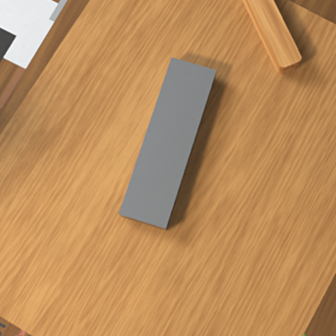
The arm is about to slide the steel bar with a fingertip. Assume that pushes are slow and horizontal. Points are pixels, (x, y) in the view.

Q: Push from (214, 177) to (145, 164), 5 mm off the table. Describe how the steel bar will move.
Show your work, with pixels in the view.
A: In the view, it goes mostly left.
The center of mass is at (169, 142).
The push's line passes below the center of mass.
Pushing left, below the center of mass, turns it clockwise.
Answer: It slides, and turns clockwise by about 35° (seen from above).
